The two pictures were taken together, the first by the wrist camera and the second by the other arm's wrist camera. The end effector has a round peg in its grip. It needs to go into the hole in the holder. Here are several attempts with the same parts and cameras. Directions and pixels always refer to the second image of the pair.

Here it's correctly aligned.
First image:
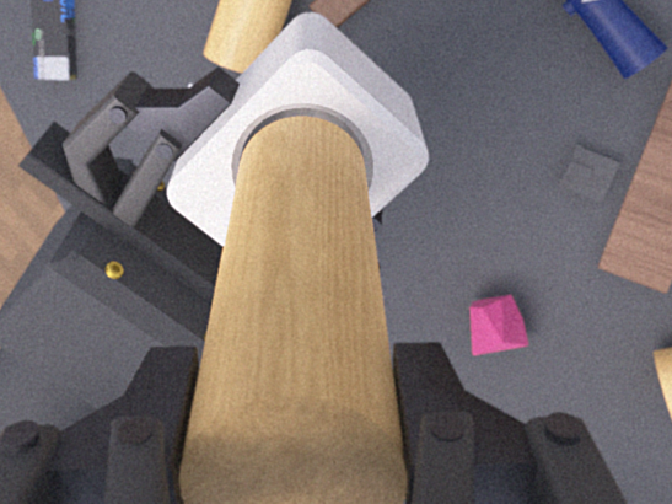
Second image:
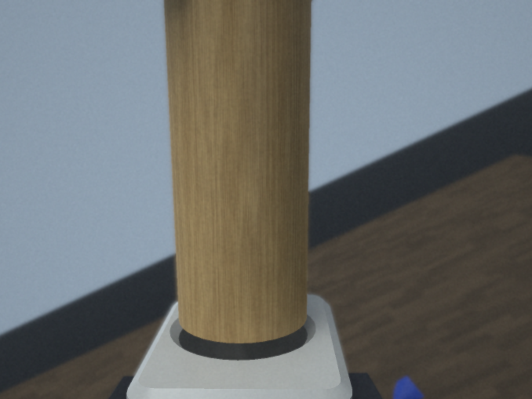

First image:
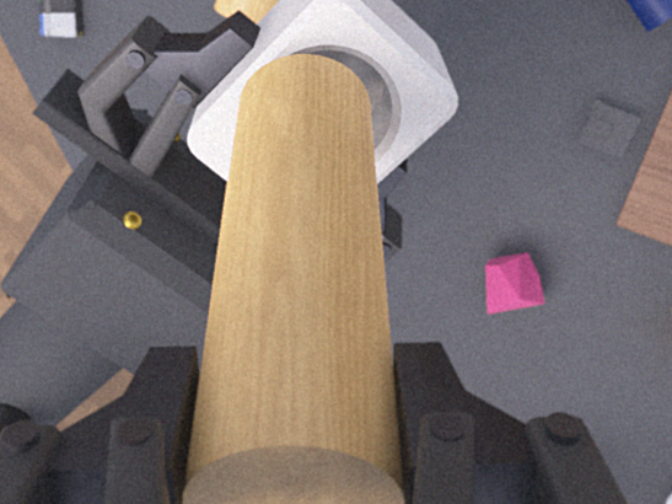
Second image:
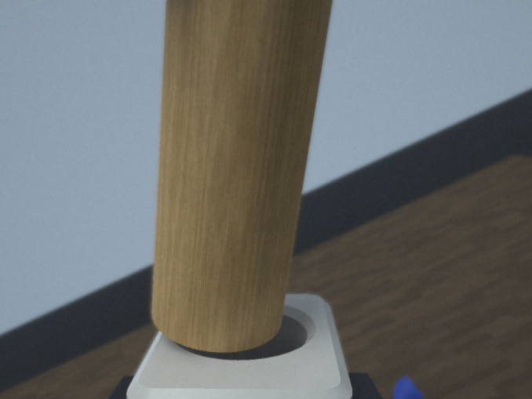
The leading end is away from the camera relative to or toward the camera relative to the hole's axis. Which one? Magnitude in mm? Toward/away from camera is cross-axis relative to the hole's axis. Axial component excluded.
toward, 1.1 mm
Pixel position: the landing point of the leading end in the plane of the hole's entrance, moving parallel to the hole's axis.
[218, 328]
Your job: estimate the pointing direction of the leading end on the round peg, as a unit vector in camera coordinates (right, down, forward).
[-0.13, 0.92, 0.38]

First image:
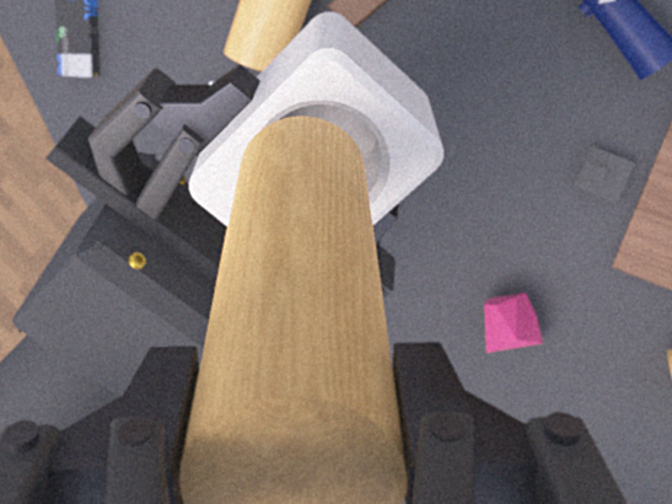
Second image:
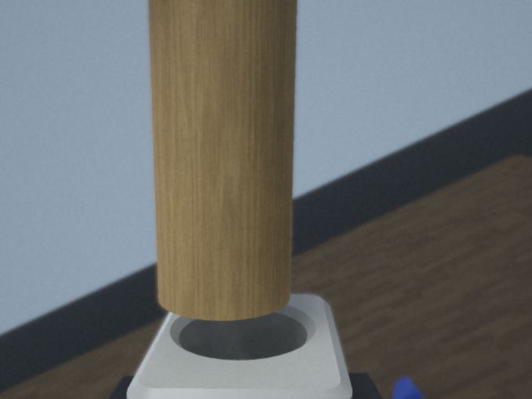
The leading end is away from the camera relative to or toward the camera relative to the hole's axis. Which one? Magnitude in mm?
toward, 1.6 mm
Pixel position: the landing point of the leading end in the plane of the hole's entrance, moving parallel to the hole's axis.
[225, 329]
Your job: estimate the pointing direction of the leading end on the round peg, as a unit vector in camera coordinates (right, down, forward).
[-0.01, 0.98, 0.22]
